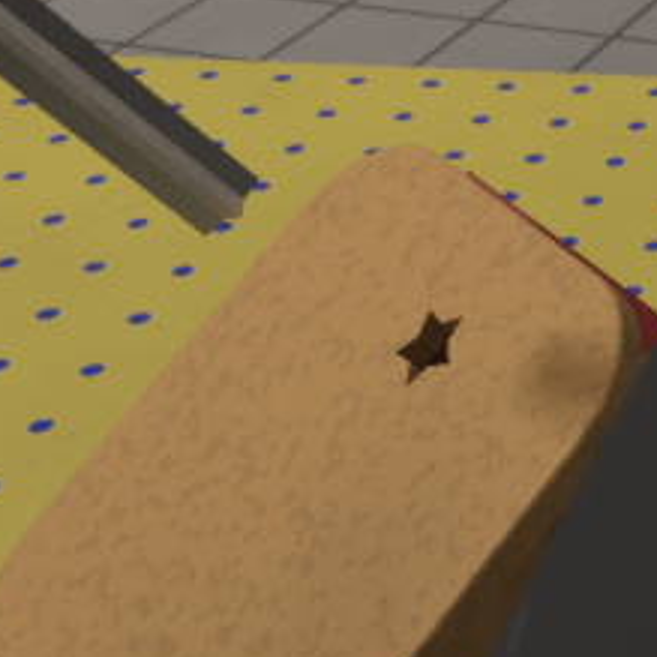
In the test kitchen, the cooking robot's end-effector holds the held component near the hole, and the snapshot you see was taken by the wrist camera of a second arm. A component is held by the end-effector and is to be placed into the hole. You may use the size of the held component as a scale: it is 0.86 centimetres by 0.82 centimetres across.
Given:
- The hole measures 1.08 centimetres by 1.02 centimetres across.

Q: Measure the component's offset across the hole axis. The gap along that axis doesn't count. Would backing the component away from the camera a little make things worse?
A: Yes
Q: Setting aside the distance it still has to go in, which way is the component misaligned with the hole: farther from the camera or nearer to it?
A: Farther
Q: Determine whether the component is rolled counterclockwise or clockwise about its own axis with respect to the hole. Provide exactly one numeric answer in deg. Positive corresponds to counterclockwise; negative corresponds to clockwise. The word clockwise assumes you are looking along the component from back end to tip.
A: -1
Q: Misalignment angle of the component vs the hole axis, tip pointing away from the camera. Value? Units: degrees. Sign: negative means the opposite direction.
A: -2
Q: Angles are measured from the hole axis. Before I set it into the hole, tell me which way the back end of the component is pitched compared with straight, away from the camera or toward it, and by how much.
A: Away from the camera by 2°
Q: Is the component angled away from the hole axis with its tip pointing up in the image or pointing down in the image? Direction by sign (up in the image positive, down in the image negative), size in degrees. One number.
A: -2
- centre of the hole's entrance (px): [428, 345]
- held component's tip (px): [228, 203]
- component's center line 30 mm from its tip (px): [39, 53]
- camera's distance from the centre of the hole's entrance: 29.7 cm
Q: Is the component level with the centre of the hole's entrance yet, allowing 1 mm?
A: no
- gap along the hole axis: 33.1 mm
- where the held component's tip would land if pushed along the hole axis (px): [413, 335]
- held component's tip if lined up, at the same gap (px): [244, 212]
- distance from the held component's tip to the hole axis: 3.9 mm
